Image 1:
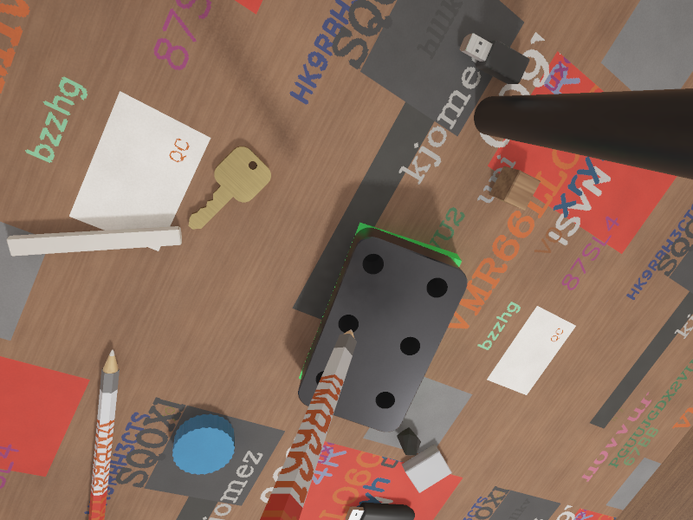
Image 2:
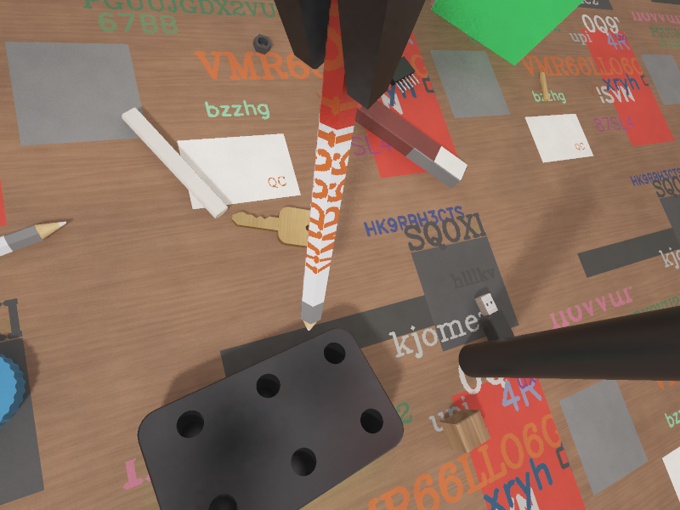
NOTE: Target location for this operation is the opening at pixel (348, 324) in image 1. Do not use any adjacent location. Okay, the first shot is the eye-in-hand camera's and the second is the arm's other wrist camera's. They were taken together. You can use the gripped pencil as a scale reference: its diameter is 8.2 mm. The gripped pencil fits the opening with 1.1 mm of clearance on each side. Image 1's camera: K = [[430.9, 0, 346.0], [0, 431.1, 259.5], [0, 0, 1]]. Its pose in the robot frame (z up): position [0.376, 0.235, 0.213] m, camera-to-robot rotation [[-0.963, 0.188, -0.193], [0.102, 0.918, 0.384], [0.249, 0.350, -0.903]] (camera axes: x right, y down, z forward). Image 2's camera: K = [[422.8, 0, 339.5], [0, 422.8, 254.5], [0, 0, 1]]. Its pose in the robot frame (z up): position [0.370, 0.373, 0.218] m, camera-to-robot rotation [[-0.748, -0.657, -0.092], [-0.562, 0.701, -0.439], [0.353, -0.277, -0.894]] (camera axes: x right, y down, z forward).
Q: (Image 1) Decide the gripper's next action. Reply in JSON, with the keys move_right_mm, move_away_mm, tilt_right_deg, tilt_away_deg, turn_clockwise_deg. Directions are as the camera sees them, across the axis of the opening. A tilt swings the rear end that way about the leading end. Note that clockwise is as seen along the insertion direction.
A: {"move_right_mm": -1.2, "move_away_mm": 15.0, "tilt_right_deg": 8, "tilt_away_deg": 1, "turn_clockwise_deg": 0}
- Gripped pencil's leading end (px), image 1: [351, 330]
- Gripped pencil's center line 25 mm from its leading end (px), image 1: [340, 358]
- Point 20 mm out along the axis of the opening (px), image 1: [348, 341]
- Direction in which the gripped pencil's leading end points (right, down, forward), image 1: [0.16, -0.24, 0.96]
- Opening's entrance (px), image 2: [268, 385]
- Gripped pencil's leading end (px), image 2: [308, 329]
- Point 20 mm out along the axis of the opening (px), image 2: [272, 372]
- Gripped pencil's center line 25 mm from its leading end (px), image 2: [313, 293]
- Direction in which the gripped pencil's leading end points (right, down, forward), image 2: [-0.12, 0.62, 0.78]
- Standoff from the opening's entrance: 41 mm
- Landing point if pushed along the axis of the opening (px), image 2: [294, 363]
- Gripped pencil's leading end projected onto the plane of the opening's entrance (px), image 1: [351, 296]

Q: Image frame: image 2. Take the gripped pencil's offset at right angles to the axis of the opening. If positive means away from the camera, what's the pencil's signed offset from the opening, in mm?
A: +13 mm

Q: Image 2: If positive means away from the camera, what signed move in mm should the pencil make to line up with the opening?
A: -13 mm
